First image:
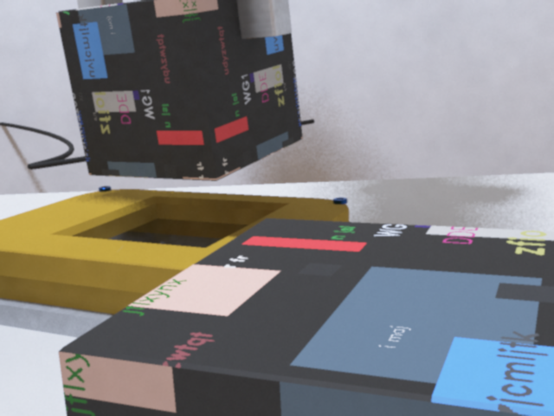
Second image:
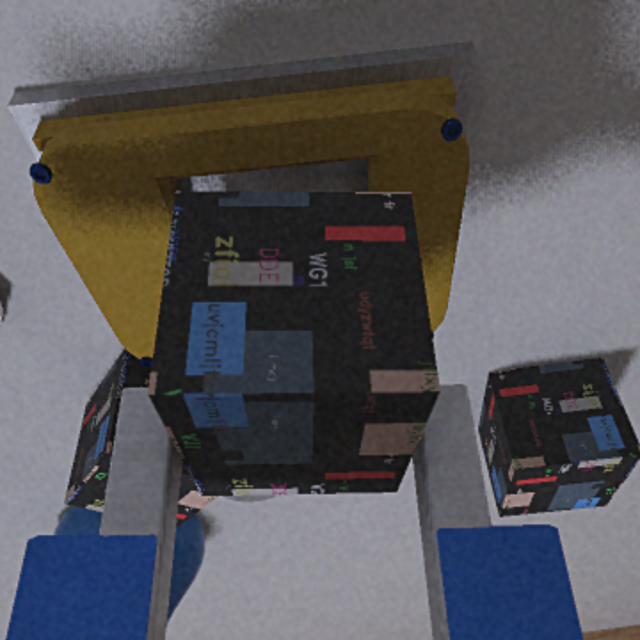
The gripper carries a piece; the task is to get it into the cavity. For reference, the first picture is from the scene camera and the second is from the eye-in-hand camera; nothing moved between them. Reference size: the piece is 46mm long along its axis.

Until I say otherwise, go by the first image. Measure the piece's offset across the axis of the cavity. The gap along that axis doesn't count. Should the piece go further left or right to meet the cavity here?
left
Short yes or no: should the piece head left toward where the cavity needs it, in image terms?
Yes
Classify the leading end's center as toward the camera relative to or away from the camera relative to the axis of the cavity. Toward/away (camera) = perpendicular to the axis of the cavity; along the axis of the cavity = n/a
Away
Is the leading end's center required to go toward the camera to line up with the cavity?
Yes
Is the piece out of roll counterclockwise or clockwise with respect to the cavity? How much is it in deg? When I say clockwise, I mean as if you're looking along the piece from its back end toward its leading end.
Clockwise, 6°
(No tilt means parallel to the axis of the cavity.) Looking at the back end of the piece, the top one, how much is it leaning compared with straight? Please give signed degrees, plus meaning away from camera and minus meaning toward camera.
-4°
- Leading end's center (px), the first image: x=199, y=157
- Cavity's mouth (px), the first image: x=175, y=218
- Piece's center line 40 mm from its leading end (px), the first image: x=177, y=19
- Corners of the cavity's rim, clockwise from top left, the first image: x=60, y=233, x=155, y=197, x=280, y=204, x=202, y=245
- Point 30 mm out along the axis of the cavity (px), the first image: x=167, y=116
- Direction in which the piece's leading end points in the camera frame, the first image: [0.12, 0.95, 0.30]
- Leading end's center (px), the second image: x=296, y=273
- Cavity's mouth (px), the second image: x=283, y=256
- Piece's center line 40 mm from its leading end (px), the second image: x=297, y=425
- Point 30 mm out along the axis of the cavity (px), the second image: x=284, y=342
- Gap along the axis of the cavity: 17 mm
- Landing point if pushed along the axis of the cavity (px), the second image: x=294, y=227
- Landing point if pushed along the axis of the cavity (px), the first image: x=203, y=212
